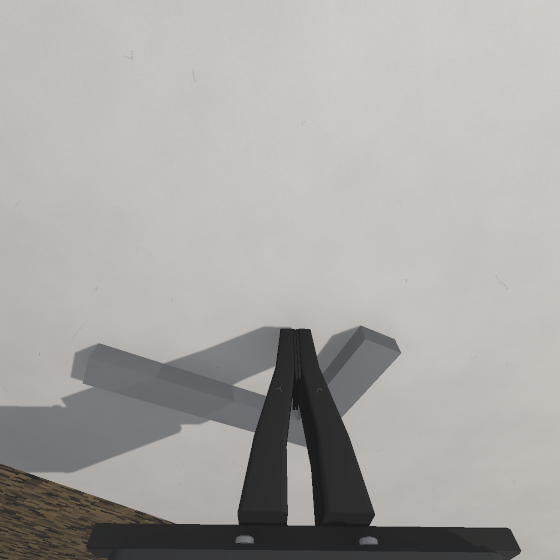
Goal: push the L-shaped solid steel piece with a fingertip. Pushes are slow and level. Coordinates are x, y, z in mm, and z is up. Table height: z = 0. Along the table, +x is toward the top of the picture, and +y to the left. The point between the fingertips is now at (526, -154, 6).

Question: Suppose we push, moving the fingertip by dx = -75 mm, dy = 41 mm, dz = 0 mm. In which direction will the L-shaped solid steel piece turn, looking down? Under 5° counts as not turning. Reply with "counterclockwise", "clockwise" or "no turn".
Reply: no turn

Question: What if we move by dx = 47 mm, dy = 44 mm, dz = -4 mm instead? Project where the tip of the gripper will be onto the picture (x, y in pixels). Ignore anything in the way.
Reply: (197, 259)

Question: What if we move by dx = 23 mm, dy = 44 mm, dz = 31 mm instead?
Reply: (183, 356)

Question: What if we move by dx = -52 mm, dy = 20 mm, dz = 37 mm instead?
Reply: (254, 479)

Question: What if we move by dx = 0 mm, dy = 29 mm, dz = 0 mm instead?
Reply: (236, 345)
